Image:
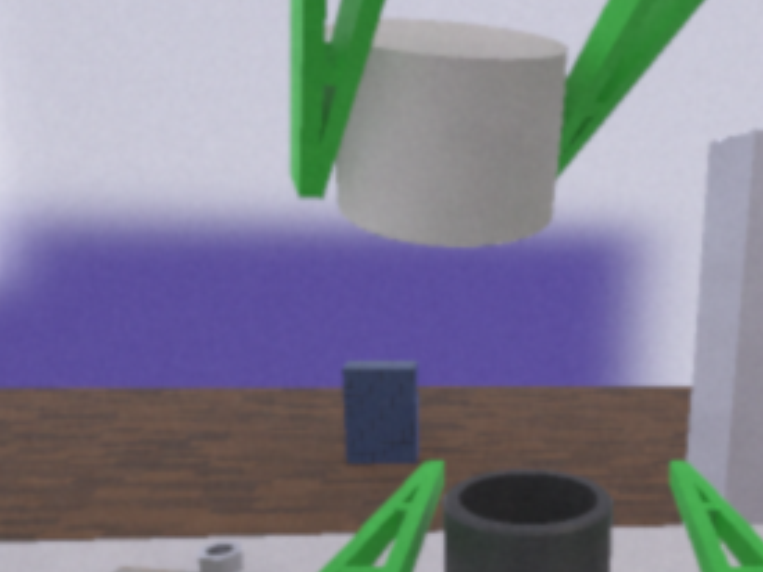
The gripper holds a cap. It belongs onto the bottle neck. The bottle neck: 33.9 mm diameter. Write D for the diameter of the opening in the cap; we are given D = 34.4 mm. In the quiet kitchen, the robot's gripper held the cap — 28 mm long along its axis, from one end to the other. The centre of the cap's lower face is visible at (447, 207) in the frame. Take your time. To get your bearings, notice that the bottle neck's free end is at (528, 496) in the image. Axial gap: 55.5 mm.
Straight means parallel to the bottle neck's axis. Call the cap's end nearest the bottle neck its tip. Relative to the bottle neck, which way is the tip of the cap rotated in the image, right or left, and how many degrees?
Left, 2 degrees
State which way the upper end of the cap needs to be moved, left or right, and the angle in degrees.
Left, 2 degrees
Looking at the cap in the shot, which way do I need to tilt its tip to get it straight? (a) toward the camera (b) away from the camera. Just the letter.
a
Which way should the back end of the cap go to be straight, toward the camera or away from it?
Away from the camera, by 19°.
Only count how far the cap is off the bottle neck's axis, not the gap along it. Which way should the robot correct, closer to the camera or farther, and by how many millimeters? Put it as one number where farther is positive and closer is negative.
-3.0 mm
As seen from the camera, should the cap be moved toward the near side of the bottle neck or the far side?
near
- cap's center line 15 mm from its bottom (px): (448, 122)
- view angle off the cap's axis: 71 deg
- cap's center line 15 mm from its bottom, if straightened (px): (446, 120)
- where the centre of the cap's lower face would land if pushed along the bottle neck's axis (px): (451, 491)
